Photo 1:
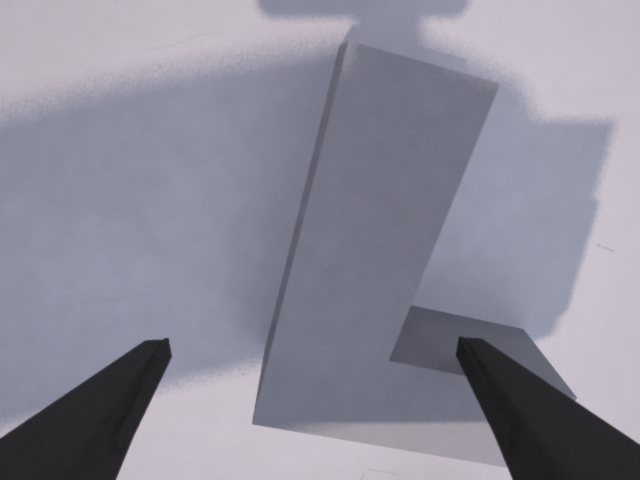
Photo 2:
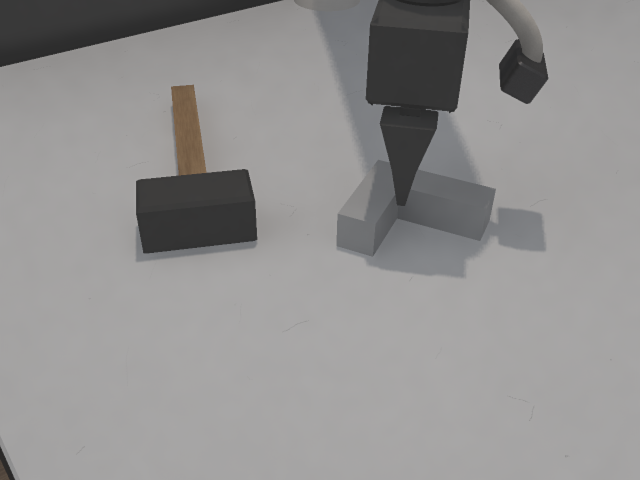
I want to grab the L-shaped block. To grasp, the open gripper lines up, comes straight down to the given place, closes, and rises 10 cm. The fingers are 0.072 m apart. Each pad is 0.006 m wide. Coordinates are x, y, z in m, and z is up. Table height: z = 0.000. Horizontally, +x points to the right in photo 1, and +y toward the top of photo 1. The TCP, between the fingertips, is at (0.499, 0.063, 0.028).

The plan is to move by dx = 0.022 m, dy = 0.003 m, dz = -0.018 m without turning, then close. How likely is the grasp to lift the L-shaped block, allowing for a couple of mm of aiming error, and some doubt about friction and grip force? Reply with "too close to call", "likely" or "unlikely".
likely

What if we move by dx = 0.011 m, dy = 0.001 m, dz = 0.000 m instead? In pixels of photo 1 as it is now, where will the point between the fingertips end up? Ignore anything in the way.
(358, 342)
